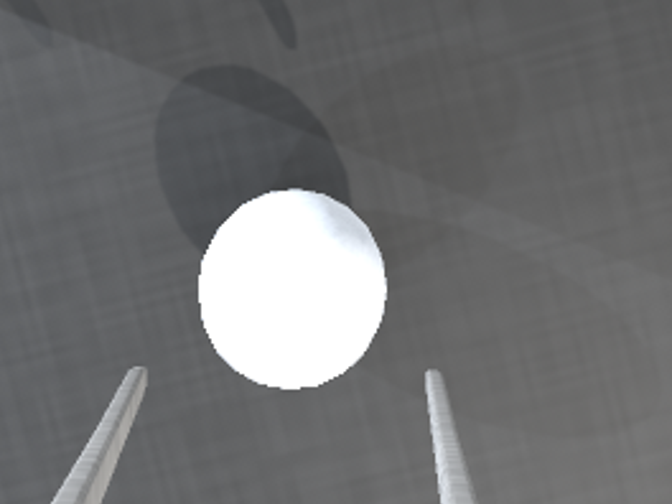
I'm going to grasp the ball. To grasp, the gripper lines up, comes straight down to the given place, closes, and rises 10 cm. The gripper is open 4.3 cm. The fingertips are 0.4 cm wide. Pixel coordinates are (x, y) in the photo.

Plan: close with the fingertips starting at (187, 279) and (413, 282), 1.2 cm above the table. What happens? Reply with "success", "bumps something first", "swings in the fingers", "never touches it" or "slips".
success
